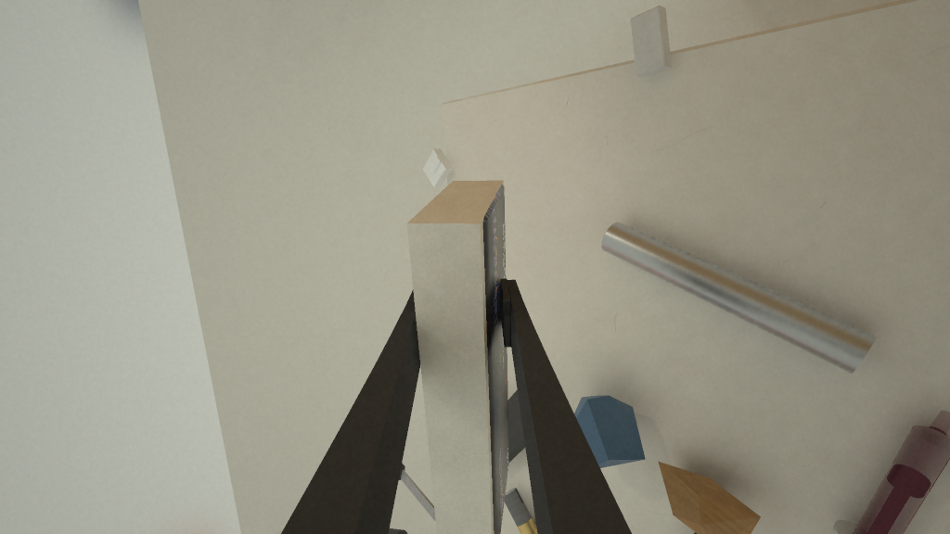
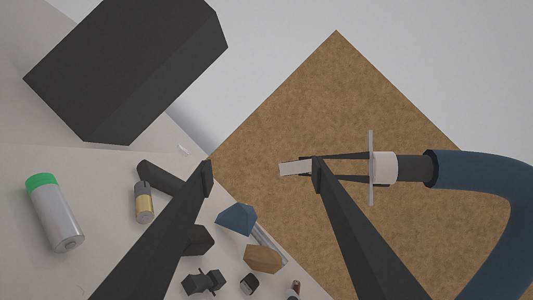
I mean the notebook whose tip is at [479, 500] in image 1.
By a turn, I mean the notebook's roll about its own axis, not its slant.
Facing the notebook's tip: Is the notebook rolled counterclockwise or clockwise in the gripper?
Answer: counterclockwise
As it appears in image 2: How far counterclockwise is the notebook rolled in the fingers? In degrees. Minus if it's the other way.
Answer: +9
